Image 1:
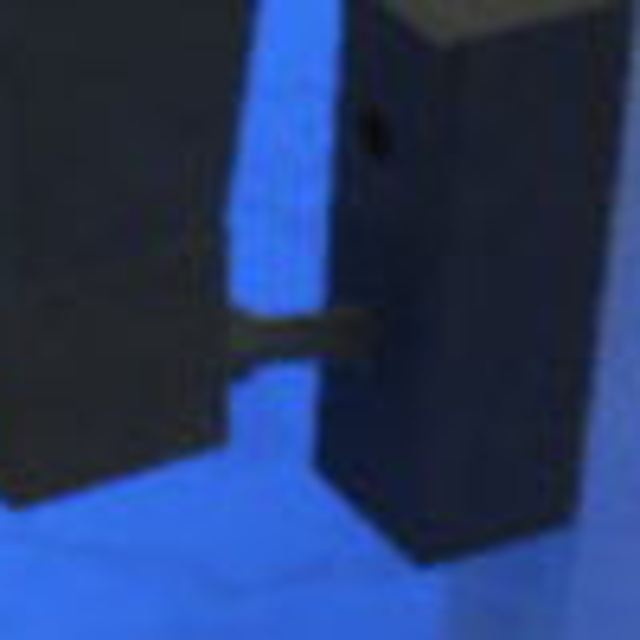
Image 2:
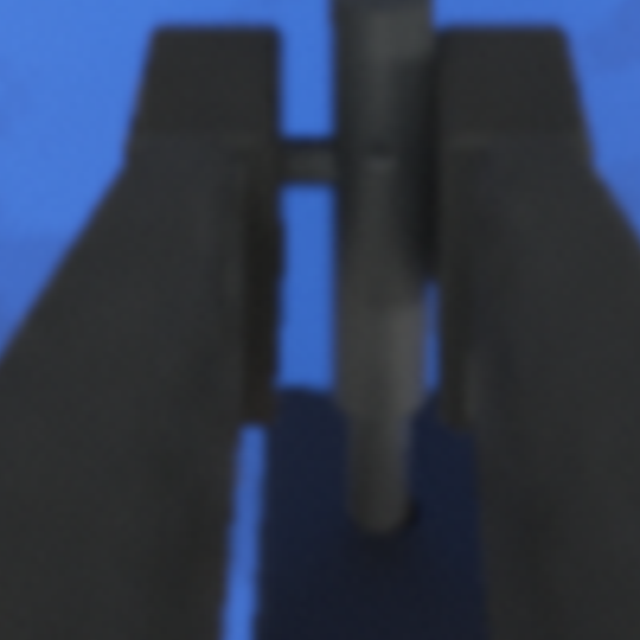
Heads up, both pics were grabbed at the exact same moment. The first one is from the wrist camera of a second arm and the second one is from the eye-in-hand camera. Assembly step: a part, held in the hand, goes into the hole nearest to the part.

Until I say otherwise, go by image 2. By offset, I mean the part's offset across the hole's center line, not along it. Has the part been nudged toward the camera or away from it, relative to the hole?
Toward it
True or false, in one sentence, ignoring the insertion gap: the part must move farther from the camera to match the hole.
True, it must move farther from the camera.
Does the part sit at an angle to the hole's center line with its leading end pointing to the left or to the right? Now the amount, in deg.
0 degrees
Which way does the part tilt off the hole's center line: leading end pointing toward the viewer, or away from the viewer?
away
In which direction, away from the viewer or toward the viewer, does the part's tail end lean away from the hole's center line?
toward
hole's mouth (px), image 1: [361, 336]
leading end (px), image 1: [362, 332]
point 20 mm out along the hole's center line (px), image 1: [145, 395]
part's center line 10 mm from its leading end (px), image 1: [258, 340]
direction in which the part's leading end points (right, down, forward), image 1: [0.89, -0.13, 0.45]
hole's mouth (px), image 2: [389, 509]
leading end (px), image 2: [377, 511]
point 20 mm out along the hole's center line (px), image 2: [391, 265]
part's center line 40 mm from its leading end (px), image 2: [381, 54]
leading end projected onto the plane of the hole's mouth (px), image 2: [377, 517]
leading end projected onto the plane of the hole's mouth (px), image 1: [367, 331]
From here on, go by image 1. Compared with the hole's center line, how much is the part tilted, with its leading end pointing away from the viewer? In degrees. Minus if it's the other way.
+6
